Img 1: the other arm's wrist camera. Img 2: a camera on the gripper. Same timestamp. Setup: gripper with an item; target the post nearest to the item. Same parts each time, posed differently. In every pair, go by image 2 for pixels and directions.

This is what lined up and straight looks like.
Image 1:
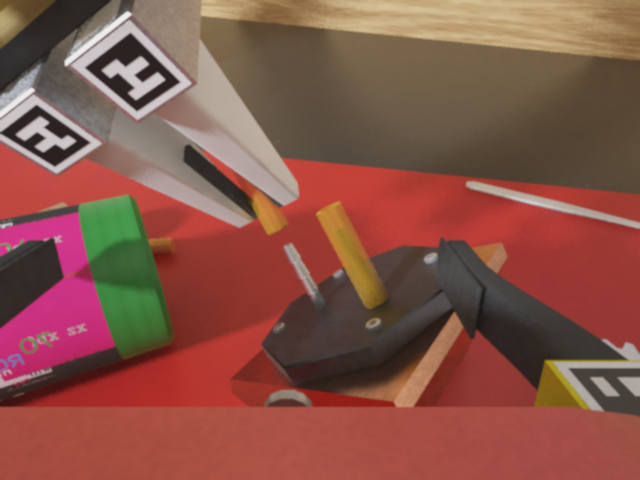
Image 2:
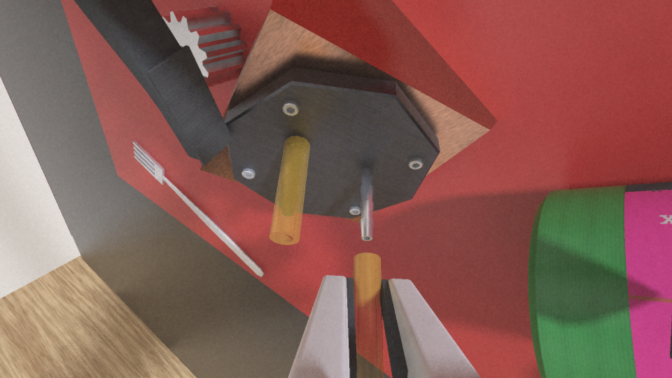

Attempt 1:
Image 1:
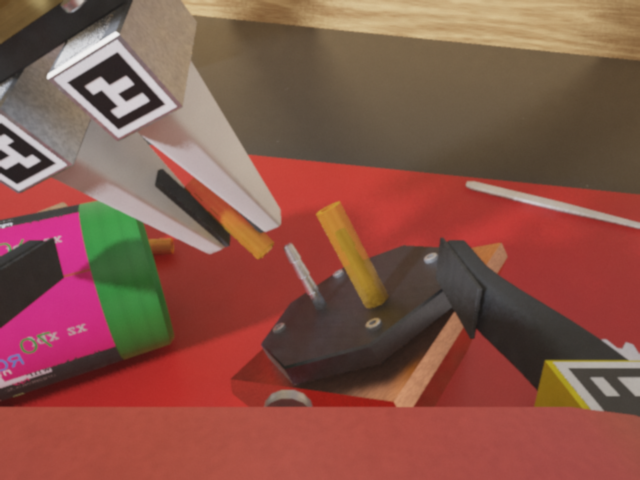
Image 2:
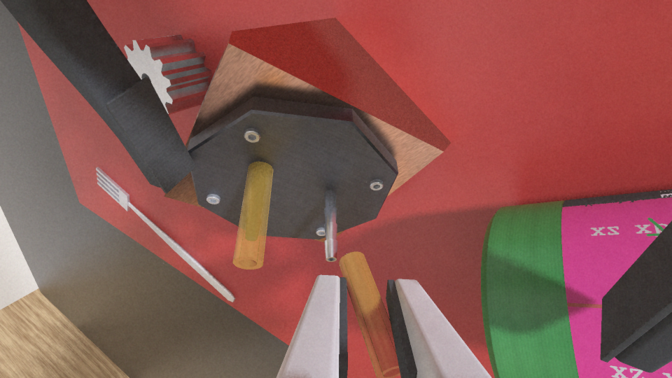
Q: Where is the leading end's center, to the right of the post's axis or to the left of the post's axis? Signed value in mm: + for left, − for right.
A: -6.1

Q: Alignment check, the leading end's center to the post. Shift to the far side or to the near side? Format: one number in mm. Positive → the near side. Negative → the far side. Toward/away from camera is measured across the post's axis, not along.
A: -4.0

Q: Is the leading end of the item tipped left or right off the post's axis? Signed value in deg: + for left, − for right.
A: +14

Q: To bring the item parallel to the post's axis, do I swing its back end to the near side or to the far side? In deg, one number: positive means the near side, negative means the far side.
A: -8
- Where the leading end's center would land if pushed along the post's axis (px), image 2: (351,252)
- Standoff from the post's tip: 2.1 mm

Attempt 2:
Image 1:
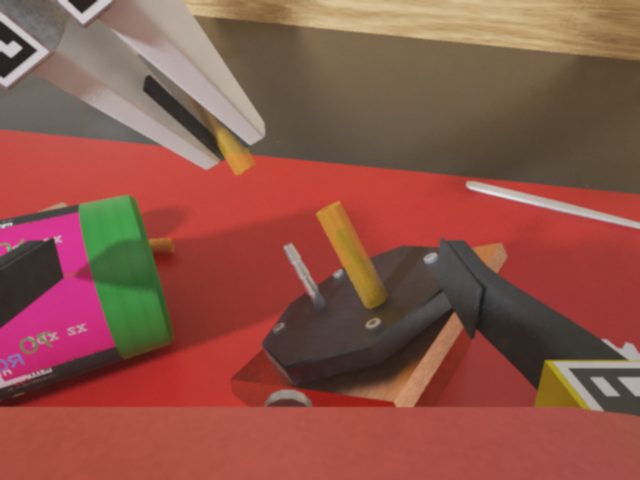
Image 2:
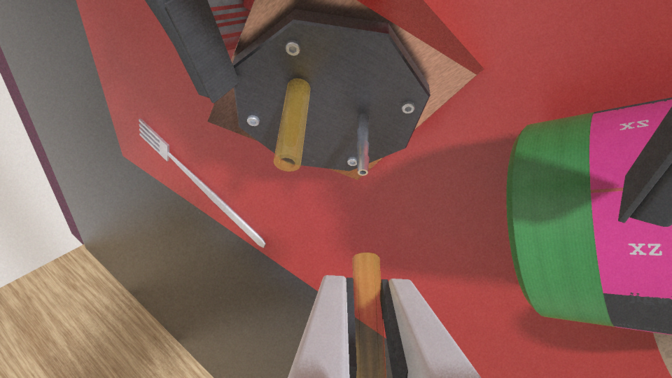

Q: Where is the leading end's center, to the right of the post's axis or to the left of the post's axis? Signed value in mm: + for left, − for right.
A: -1.0

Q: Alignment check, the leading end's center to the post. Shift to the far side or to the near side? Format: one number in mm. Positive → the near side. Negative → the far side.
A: +3.8

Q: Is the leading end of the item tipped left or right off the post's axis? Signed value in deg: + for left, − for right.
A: +2

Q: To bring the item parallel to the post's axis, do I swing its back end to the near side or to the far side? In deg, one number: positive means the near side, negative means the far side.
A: -1
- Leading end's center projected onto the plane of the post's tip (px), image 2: (365,179)
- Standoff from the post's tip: 28.4 mm

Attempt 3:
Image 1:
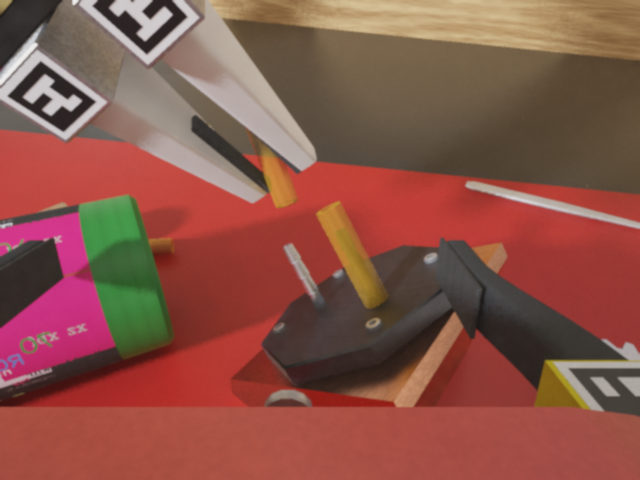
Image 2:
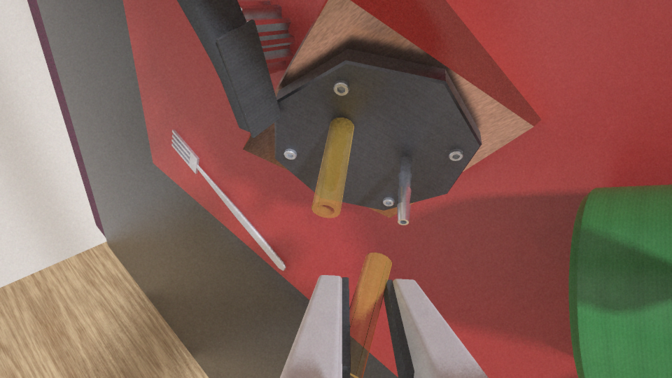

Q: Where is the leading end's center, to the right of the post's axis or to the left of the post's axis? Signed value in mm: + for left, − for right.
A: +6.5

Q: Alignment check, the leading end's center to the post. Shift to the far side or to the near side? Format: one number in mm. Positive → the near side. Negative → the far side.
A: +1.9

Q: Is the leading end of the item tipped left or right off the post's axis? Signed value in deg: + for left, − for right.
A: -10

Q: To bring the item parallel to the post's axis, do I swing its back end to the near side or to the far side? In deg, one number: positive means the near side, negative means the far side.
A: -5
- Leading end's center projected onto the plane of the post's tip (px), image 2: (381,223)
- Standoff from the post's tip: 12.4 mm

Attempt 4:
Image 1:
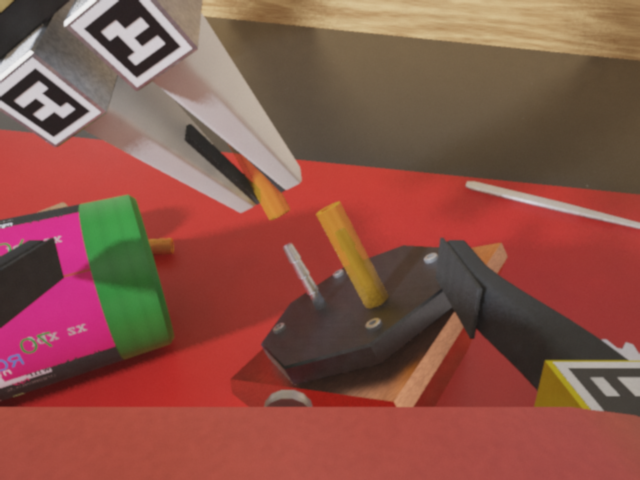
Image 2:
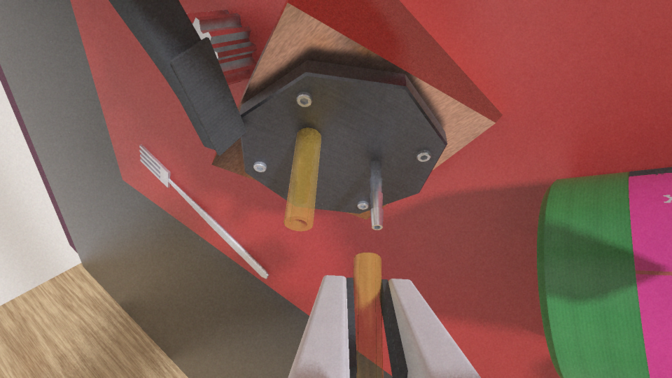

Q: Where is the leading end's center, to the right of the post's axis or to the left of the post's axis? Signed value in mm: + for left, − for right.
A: +3.1

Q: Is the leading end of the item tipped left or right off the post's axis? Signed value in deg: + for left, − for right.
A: -1

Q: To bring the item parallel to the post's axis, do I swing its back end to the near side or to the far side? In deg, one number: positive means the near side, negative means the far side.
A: 0
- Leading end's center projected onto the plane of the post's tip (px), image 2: (367,227)
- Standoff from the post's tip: 10.3 mm

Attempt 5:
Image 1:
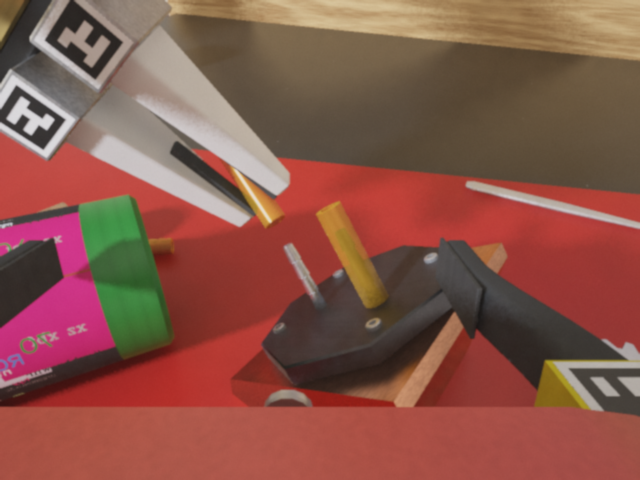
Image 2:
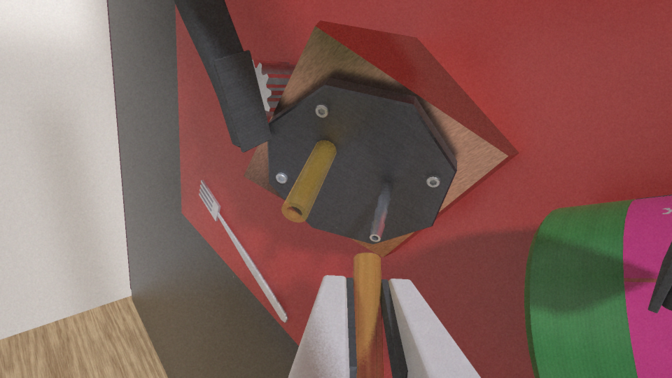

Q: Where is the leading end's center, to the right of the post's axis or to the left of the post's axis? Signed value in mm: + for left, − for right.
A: +0.9

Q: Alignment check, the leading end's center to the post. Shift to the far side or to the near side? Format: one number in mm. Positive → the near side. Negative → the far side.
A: -0.9

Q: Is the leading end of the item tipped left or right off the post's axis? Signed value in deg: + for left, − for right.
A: +13

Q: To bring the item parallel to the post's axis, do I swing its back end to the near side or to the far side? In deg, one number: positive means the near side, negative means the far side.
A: +14
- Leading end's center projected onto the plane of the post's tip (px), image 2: (372,235)
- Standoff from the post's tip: 8.9 mm
